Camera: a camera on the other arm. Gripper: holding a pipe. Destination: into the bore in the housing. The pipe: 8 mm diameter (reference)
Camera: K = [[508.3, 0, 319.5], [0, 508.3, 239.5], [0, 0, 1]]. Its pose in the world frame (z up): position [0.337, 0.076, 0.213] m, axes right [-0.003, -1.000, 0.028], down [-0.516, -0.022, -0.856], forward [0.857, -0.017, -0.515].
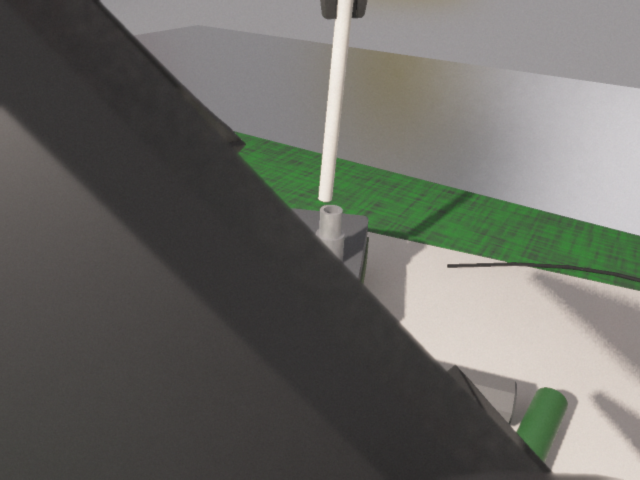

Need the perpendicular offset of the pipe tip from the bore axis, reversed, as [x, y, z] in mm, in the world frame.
[-11.2, -3.5, 0.0]

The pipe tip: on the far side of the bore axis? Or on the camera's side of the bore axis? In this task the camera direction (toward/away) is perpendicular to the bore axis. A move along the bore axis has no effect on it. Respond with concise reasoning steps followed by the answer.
Leading end at (325, 198), bore at (331, 209)
Gap along the axis ≈ 1.6 mm
Pushed straight in, it lands at (325, 201)
Its miss has a component of 8.6 px away from the camera
Scale that way ≈ 0.77 px/mm
Offset = 8.6 / 0.77 = 11.2 mm
Answer: Far side

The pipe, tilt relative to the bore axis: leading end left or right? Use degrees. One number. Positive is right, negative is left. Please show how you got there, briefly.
Leading end at (325, 198)
50 mm back along its center line: (333, 116)
If it were straight, that would be at (328, 116)
The difference has a component of 5.3 px right
At about 1.83 px/mm, that's 5.3 / 1.83 = 2.9 mm
Its top leans asin(2.9 / 50) = 3° that way, so its leading end points left
Answer: -3

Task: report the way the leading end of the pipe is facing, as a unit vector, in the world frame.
[-0.02, 0.06, -1.00]

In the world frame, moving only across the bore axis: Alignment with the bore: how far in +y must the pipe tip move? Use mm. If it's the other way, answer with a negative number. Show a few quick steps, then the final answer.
Move right ≈ 3.8 mm, along [-0.04, -1.00, 0.00]
Move away from the camera ≈ -11.1 mm, along [1.00, -0.04, 0.00]
y: 3.8 × -1.0 + -11.1 × -0.04 = -3.4 mm
Answer: -3.4

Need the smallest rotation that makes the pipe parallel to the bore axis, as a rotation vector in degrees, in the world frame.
[-3, -1, 0]
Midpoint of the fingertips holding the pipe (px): (343, 18)
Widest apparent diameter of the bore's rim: 16 px
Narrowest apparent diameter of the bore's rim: 7 px
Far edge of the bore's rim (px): (331, 206)
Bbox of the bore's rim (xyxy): [323, 206, 339, 213]
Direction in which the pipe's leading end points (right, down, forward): [-0.09, 0.86, 0.49]
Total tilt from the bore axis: 4°
